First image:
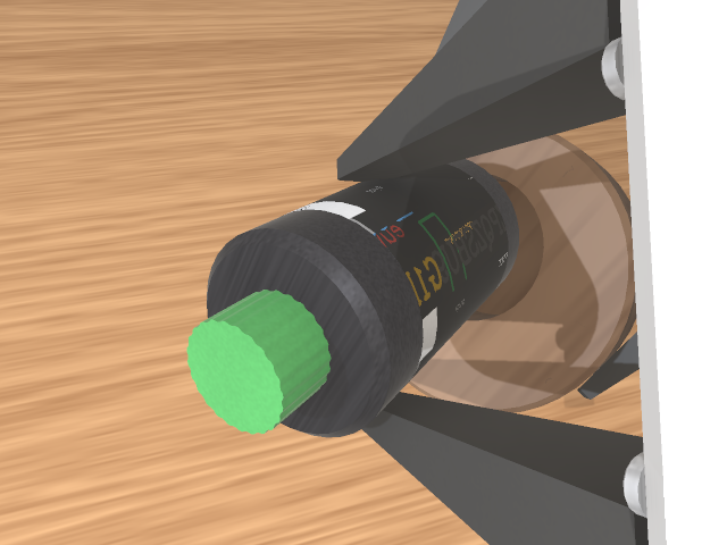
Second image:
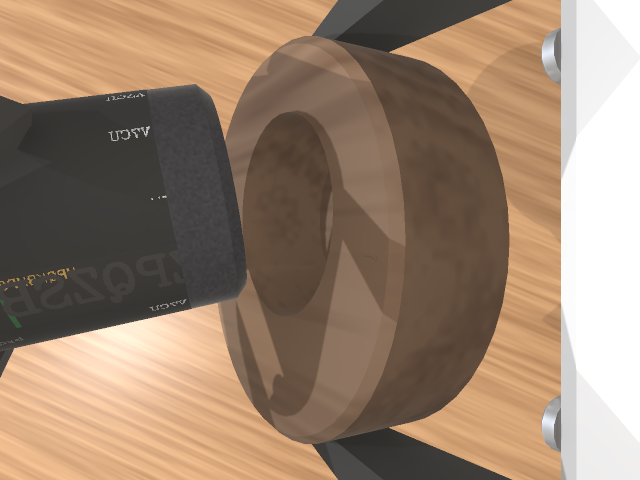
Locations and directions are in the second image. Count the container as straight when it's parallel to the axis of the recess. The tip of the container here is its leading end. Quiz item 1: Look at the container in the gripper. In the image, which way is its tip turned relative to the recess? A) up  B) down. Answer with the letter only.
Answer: A
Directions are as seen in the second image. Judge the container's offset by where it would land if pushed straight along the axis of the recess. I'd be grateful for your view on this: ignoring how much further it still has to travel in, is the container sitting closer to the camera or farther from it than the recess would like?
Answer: closer
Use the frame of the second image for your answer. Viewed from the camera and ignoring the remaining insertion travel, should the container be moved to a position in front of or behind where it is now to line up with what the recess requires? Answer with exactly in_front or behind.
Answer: behind
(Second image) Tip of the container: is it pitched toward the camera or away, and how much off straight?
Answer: Toward, 15°
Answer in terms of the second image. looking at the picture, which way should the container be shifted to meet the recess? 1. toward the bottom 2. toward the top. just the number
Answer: 1
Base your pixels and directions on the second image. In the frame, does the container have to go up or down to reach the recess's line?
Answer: It has to go down in the frame.
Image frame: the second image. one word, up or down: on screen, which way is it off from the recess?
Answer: up
